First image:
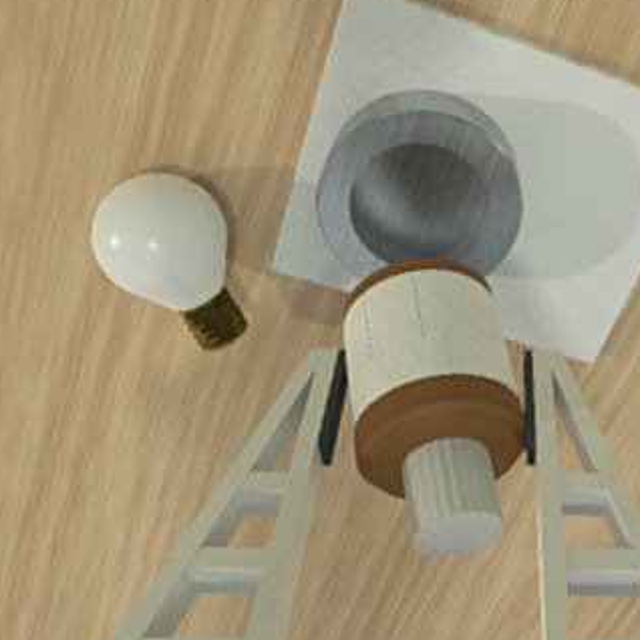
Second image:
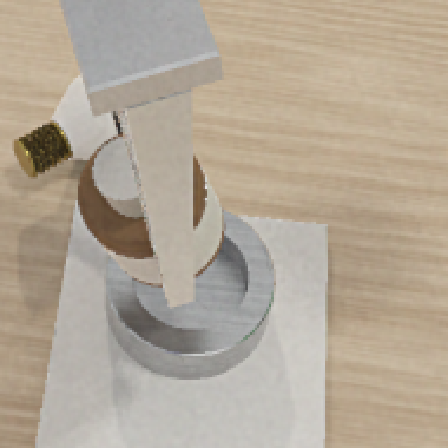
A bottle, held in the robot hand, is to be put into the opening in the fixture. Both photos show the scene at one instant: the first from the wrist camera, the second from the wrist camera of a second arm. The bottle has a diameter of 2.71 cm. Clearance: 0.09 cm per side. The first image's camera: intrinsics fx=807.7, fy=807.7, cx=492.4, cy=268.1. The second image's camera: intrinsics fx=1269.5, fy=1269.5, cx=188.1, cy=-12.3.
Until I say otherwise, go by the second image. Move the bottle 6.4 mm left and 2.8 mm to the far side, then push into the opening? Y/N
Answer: No. That move goes the wrong way. Tilt the bottle's tail end 12° right and 15° to the far side, pivoting on its leading end. Move the bottle 6.4 mm right and 2.8 mm to the far side. Then guide it straight in.
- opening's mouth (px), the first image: [420, 210]
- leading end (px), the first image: [417, 303]
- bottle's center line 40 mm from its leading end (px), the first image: [452, 502]
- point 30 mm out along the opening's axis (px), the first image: [412, 284]
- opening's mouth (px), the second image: [190, 274]
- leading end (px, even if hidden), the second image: [168, 231]
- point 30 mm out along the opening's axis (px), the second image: [197, 212]
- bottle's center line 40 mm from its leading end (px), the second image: [130, 176]
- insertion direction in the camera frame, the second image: [-0.05, 0.65, 0.76]
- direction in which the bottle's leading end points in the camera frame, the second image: [0.18, 0.45, 0.88]
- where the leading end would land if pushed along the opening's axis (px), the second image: [164, 282]
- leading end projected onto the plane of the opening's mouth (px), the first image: [423, 240]

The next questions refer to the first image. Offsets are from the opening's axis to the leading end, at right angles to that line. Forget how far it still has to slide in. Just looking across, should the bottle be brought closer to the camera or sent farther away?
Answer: closer

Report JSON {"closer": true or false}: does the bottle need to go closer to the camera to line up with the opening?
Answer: {"closer": true}

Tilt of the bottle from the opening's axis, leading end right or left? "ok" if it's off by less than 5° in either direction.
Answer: left
